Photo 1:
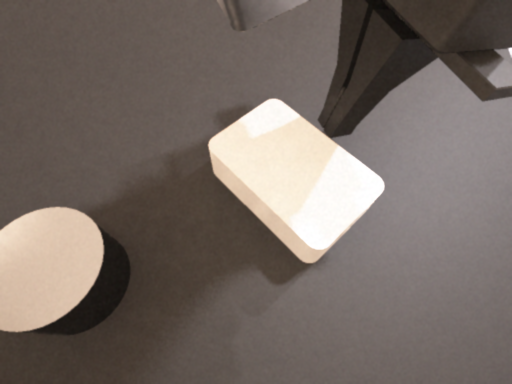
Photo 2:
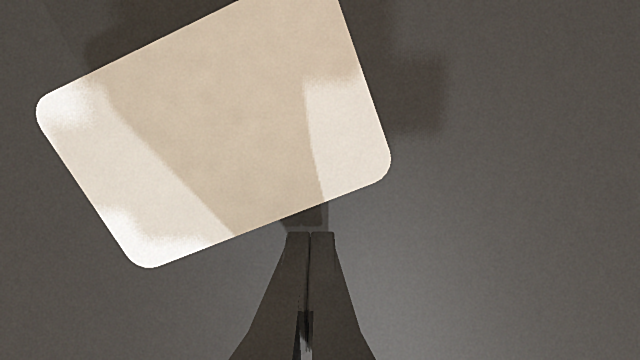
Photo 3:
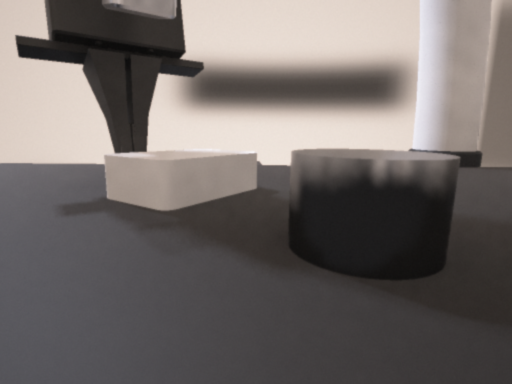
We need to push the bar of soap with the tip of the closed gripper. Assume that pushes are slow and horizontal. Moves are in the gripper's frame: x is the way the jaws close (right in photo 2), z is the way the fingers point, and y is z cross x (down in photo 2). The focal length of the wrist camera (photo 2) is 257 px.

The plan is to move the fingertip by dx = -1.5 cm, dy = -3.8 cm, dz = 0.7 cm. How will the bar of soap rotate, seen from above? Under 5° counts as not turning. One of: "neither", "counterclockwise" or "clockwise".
counterclockwise

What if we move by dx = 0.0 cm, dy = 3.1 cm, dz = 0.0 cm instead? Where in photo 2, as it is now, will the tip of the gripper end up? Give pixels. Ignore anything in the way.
(312, 306)

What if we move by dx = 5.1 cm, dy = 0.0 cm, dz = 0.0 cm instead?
(442, 250)

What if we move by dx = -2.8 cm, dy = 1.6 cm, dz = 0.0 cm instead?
(244, 281)
